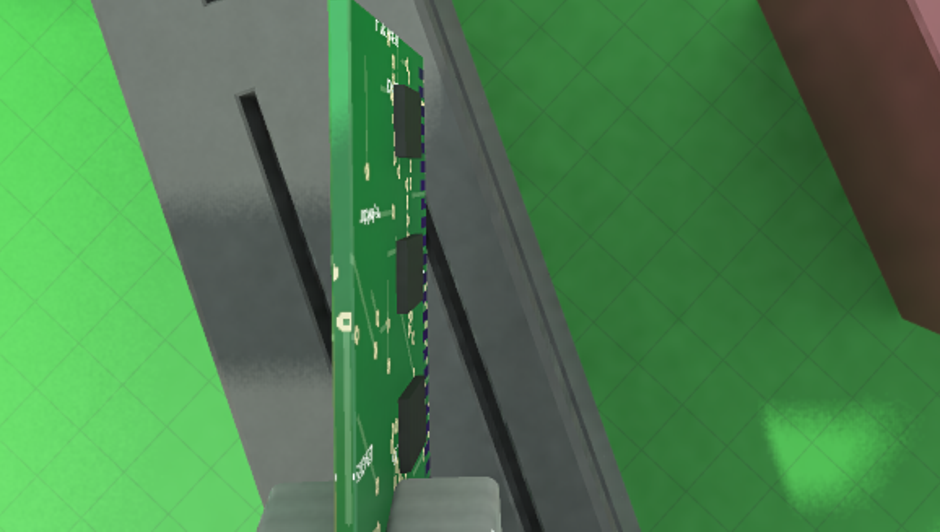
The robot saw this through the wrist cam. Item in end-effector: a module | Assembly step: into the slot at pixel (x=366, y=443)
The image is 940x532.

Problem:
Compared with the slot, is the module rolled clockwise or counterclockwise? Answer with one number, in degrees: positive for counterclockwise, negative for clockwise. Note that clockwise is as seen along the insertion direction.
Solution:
-19
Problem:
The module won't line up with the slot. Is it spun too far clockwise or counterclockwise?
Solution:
It's spun 19° too far clockwise.
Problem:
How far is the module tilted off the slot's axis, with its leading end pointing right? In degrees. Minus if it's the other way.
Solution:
-1
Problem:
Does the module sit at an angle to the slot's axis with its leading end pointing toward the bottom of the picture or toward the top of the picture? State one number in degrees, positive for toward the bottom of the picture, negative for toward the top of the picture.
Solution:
0
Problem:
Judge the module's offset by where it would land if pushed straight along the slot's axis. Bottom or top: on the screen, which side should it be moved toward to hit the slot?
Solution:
bottom
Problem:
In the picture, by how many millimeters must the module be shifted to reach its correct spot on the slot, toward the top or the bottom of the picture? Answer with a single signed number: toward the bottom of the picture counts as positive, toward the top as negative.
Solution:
+1.0 mm
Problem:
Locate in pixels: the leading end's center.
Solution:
(422,449)
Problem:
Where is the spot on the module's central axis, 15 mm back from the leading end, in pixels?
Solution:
(400,494)
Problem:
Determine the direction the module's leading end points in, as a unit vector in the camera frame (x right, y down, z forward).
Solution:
[-0.03, 0.04, 1.00]
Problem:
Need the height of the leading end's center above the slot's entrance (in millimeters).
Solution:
6.5
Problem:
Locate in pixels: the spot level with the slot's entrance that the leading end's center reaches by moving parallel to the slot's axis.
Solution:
(431,434)
